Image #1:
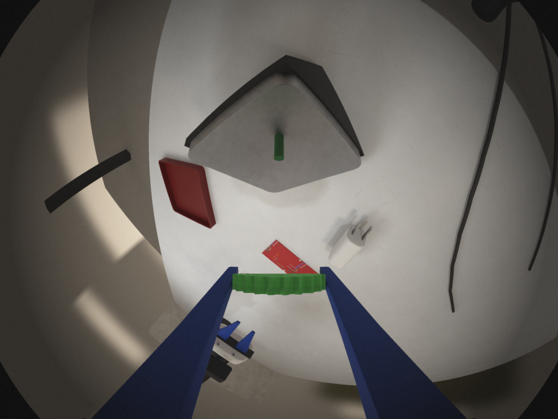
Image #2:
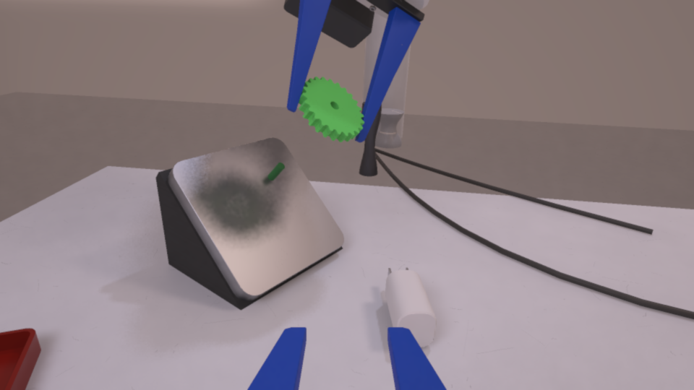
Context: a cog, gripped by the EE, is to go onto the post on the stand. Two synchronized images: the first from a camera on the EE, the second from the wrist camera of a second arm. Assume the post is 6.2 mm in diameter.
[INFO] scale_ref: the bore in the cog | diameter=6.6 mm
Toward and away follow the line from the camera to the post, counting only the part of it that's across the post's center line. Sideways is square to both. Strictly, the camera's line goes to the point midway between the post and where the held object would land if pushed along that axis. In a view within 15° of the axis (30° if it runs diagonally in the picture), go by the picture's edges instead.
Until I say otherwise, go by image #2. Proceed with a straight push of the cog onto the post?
Yes. It's lined up and straight, so slide it straight on.
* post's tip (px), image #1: x=278, y=158
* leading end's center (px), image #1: x=279, y=274
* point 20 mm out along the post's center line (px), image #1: x=278, y=188
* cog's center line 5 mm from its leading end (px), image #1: x=279, y=284
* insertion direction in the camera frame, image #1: [0.00, -0.96, 0.29]
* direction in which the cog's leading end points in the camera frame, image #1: [0.00, -0.96, 0.29]
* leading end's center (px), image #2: x=328, y=112
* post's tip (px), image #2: x=281, y=165
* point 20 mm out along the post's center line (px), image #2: x=293, y=151
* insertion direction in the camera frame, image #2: [-0.56, 0.48, 0.67]
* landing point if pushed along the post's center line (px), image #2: x=281, y=165
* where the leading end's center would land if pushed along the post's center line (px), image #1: x=279, y=158
